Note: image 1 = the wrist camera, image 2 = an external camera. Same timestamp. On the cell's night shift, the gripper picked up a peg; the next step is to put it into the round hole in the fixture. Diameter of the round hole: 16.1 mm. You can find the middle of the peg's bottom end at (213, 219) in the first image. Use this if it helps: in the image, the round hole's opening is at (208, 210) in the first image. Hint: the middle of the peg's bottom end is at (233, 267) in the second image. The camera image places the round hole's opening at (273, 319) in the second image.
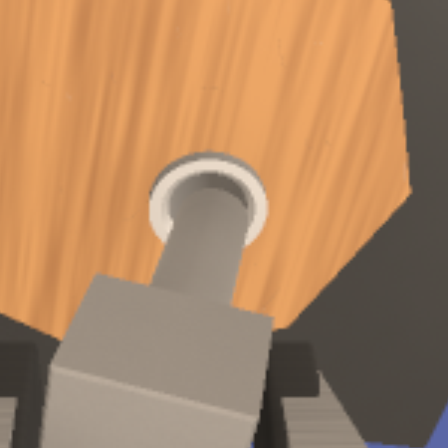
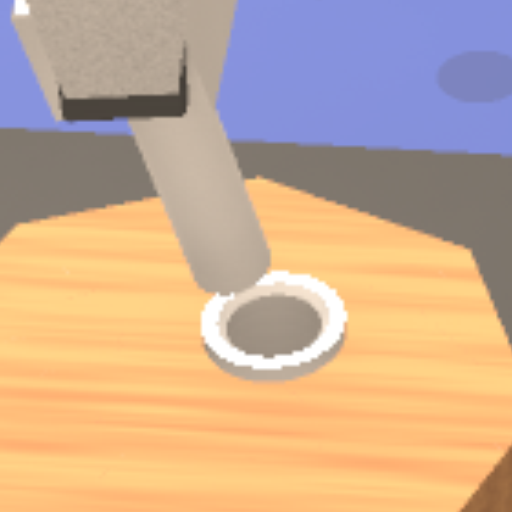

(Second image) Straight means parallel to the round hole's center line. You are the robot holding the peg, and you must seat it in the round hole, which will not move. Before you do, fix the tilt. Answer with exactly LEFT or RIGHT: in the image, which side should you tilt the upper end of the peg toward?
RIGHT
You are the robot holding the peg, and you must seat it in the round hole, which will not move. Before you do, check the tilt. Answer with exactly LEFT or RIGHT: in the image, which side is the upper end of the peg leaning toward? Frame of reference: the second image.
LEFT
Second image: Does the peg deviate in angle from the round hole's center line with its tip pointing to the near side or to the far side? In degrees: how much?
far side, 10°
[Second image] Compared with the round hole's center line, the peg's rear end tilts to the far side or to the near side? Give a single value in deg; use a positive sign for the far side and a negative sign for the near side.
-10
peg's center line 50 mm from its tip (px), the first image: (171, 356)
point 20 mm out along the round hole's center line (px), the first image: (213, 270)
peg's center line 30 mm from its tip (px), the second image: (187, 152)
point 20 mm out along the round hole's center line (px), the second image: (265, 228)
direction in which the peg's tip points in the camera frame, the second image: [0.14, 0.67, 0.73]
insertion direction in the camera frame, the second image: [-0.01, 0.81, 0.59]
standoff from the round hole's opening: 0.0118 m
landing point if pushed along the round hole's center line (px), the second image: (238, 320)
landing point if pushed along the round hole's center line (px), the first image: (210, 186)
